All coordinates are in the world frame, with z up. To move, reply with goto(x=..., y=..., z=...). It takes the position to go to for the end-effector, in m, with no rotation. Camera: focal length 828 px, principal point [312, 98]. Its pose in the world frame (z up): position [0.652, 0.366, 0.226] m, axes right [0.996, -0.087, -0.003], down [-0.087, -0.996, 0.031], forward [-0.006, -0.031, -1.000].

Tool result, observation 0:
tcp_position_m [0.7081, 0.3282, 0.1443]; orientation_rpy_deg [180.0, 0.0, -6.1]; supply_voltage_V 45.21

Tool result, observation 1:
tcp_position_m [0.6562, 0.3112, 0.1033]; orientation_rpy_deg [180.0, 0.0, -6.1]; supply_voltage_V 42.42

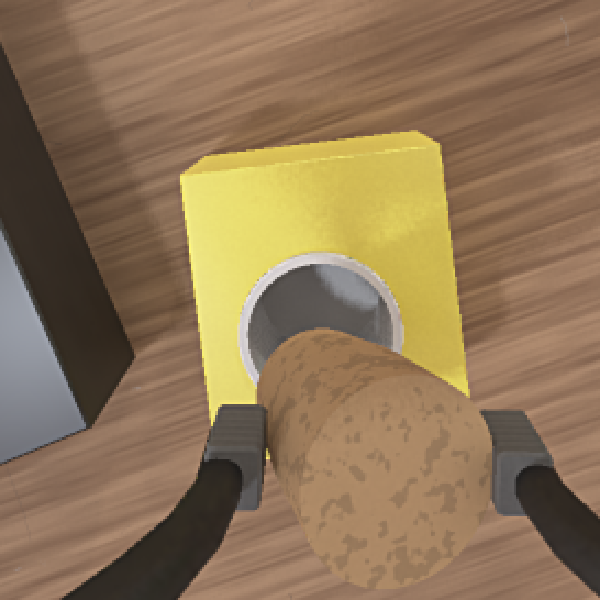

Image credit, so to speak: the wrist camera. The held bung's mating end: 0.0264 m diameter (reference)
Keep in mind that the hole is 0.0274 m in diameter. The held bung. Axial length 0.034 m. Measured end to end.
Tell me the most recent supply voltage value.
42.42 V
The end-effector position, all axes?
[0.6562, 0.3112, 0.1033]
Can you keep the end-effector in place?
goto(x=0.6562, y=0.3112, z=0.1033)
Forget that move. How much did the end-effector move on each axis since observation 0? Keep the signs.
[-0.0519, -0.0170, -0.0410]
